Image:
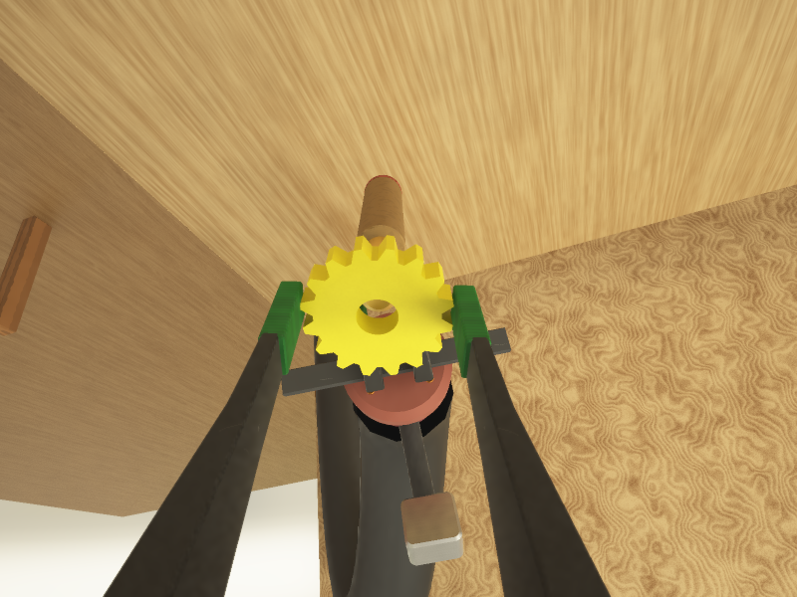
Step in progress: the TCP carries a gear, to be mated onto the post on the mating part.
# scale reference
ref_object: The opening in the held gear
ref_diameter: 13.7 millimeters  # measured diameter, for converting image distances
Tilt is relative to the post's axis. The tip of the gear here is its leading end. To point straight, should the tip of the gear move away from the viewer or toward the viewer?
away
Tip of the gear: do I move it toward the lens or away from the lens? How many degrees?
Away from the lens, 5°
